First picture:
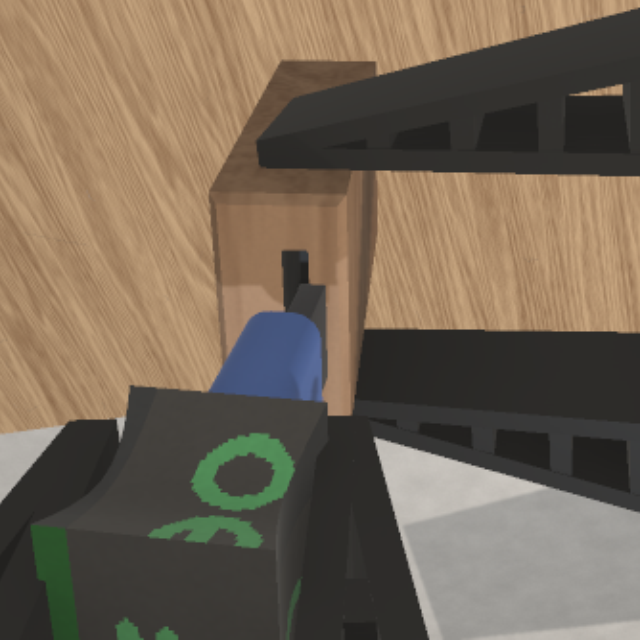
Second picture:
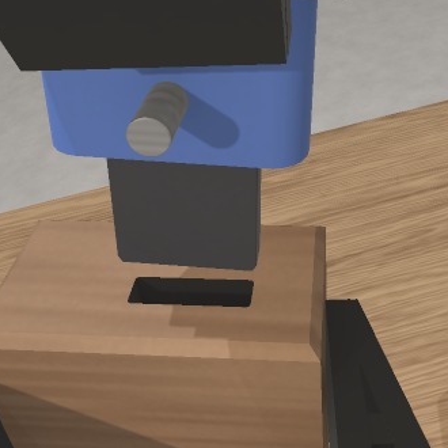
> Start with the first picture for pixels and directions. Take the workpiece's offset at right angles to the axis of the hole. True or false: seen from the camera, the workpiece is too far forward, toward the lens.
True
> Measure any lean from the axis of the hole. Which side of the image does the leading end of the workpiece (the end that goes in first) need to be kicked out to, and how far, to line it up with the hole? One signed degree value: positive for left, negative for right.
6.3°
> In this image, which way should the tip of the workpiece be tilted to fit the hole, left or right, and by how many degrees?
Left, 6.3 degrees
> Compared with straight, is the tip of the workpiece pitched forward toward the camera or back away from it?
The tip is pitched back away from the camera.
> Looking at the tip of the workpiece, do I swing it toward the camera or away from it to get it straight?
Toward
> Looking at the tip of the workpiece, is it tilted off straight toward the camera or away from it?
Away
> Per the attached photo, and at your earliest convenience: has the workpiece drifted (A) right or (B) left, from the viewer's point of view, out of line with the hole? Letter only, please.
A
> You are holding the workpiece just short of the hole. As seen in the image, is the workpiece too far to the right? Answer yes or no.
Yes
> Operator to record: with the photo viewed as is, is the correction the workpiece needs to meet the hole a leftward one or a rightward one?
Leftward
